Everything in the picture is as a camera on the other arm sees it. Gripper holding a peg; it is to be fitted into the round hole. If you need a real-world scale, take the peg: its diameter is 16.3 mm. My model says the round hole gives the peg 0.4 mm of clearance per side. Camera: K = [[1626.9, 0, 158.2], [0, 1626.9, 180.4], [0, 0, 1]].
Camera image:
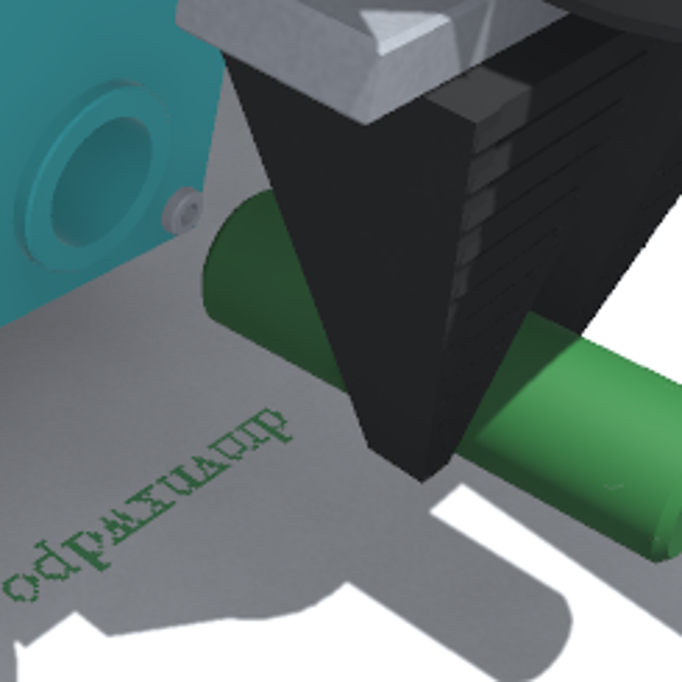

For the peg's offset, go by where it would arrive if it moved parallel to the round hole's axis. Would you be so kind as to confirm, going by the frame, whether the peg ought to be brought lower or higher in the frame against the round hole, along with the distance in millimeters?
Lower, 1 mm

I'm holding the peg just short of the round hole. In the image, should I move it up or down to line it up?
down

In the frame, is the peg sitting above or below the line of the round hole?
Above

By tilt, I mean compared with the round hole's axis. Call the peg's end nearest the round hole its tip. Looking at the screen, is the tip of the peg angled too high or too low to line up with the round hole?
Too low
